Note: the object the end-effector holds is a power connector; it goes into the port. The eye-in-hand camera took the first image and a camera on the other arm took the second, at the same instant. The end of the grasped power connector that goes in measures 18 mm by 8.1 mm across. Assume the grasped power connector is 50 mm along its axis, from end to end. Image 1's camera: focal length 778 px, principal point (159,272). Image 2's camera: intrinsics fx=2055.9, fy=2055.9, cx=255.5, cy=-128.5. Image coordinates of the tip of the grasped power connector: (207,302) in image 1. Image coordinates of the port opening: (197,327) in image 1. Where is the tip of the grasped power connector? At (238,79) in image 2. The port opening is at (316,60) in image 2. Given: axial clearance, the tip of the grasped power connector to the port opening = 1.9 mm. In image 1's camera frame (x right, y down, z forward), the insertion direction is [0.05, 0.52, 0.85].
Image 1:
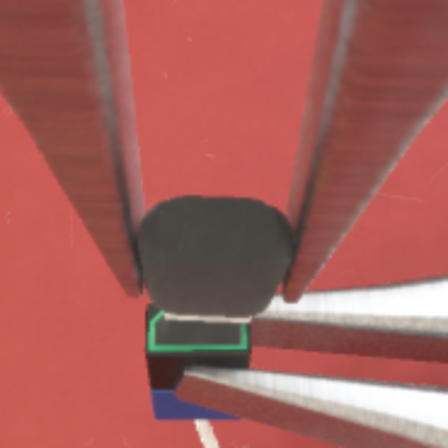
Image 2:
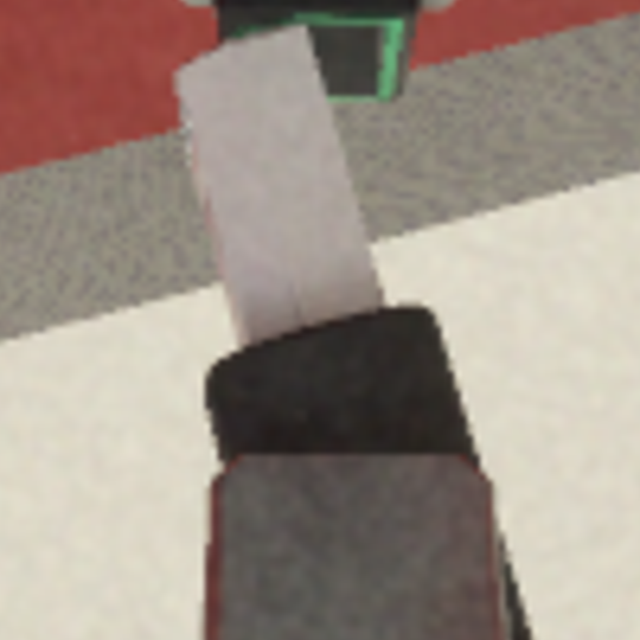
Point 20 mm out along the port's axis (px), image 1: (197,279)
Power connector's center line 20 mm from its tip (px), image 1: (210,278)
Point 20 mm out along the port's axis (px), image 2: (313,372)
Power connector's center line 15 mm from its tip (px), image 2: (300,306)
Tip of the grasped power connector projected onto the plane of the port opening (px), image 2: (238,50)
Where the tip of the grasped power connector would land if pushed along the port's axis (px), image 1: (207,307)
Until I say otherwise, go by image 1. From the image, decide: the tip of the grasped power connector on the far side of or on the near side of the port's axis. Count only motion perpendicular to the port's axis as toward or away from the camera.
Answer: Far side
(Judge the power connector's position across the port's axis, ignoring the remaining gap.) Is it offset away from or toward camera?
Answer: Away
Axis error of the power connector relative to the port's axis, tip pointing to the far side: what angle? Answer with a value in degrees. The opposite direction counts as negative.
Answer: +16
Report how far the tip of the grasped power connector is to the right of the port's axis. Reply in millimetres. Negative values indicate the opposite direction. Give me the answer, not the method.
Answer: +2
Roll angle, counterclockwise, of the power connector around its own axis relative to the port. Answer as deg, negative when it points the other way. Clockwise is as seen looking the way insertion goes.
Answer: -3
